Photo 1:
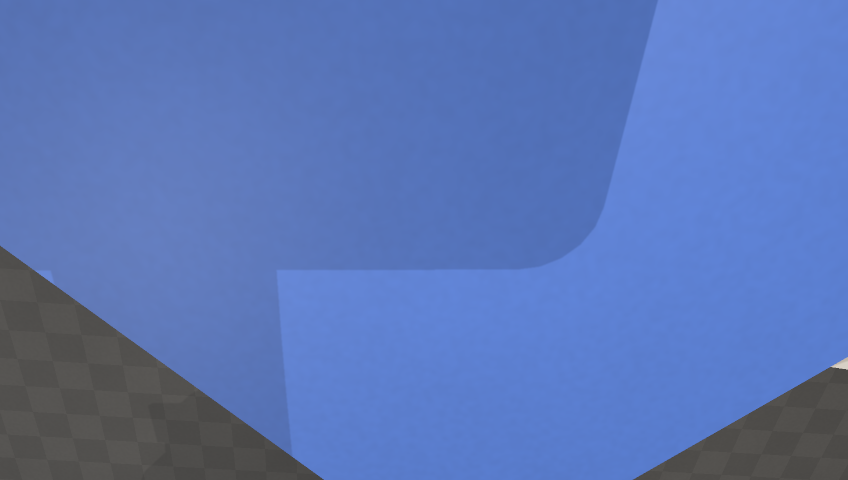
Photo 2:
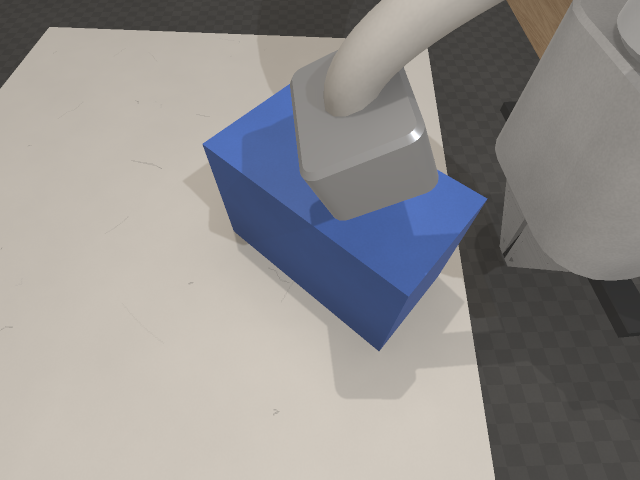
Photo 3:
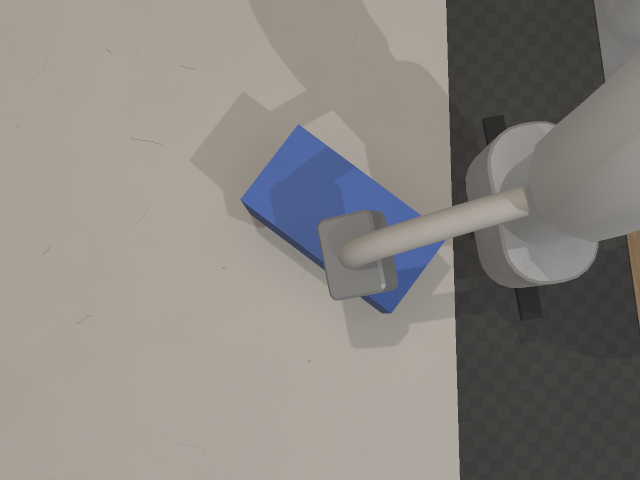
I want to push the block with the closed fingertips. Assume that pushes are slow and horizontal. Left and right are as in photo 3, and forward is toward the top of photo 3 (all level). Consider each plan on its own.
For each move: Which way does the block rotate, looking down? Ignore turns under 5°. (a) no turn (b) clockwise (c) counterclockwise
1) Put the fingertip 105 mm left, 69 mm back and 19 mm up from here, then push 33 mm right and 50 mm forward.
c
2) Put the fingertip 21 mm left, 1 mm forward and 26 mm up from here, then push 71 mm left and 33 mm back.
b
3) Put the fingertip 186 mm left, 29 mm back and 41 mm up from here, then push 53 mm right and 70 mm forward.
b
